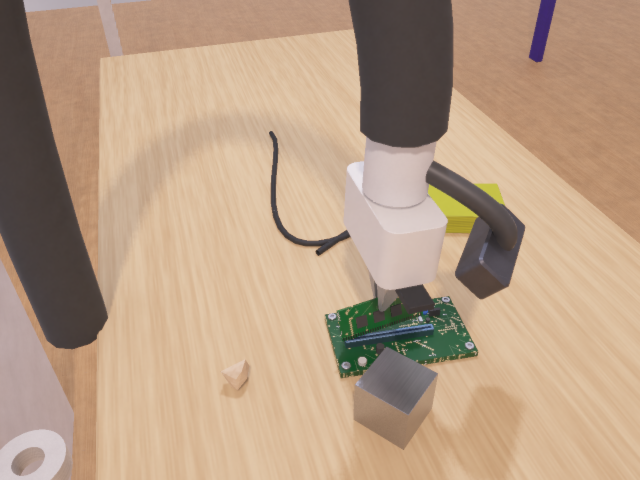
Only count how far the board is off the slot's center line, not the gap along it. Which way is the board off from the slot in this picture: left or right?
left

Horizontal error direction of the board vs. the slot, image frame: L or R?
L

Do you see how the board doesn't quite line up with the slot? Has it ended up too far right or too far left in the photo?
It's ended up too far left.

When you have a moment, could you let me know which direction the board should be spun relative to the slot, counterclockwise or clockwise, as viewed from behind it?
Clockwise

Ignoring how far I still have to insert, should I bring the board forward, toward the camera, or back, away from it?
I should bring it back.

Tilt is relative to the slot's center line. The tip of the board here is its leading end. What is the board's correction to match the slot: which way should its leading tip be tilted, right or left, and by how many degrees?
Left, 8 degrees
